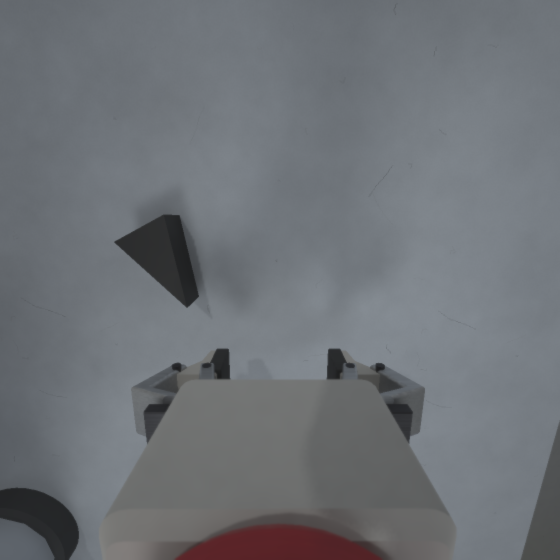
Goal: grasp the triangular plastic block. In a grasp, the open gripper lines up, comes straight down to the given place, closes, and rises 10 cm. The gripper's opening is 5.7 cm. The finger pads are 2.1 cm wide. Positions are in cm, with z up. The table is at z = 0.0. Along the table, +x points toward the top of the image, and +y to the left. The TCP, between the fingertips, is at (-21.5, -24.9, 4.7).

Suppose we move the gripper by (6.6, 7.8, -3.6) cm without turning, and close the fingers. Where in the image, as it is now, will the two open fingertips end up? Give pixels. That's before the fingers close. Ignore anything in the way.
(117, 247) and (203, 247)

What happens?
It's held firmly, and lifts cleanly.
